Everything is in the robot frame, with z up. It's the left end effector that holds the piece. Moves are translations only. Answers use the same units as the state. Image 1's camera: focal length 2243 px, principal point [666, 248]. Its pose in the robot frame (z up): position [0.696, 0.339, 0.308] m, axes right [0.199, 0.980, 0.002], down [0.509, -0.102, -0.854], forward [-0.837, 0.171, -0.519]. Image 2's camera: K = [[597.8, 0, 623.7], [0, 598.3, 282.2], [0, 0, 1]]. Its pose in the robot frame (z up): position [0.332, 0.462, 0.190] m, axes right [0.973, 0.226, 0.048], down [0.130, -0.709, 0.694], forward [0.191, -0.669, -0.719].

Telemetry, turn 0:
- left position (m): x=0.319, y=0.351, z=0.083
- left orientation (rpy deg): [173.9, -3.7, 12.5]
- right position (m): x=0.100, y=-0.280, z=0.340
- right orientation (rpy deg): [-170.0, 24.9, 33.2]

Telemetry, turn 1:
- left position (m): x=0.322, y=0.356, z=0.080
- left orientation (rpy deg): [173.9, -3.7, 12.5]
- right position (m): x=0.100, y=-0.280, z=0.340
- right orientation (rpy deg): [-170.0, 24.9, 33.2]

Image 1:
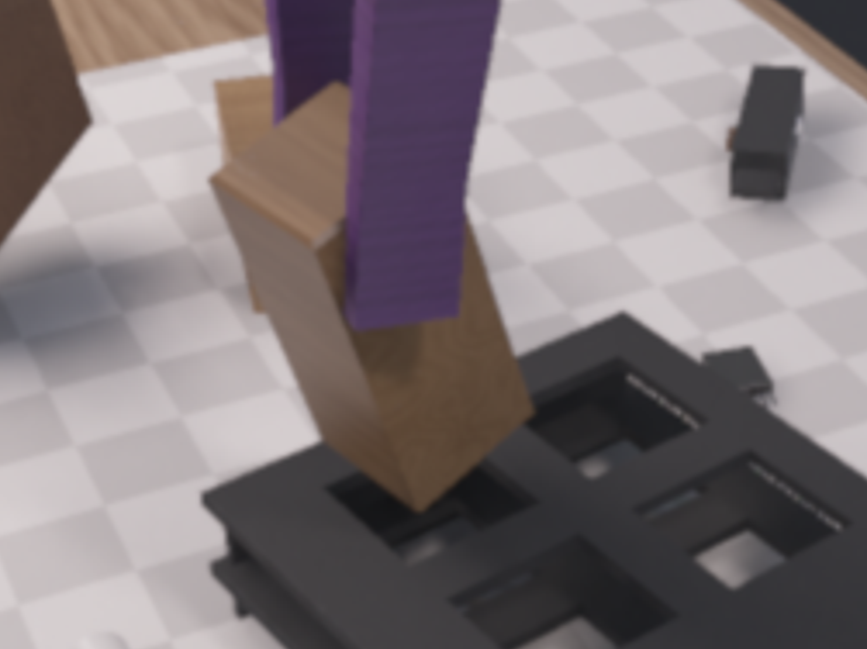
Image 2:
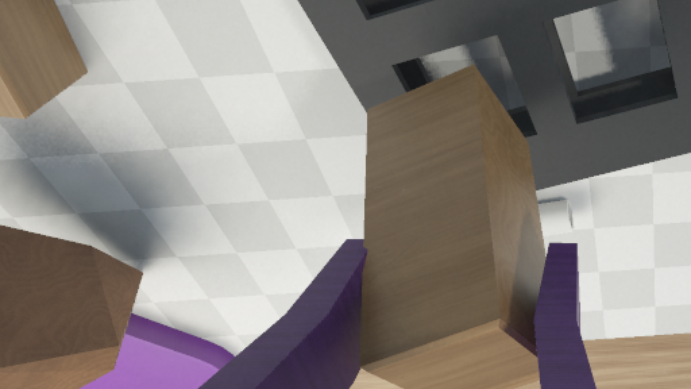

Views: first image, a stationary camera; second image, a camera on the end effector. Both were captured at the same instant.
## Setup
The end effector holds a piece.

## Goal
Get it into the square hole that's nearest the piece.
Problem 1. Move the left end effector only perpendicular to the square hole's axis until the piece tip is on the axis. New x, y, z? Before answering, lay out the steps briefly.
Now at x=0.322, y=0.356, z=0.080
Move by x=0.002, y=0.000, z=0.000
x: 0.322 + 0.002 = 0.324
y: 0.356 + 0.000 = 0.356
z: 0.080 + 0.000 = 0.080
Answer: x=0.324, y=0.356, z=0.080
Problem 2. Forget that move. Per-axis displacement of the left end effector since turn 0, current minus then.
x=0.003, y=0.005, z=-0.003
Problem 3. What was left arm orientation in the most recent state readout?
[173.9, -3.7, 12.5]
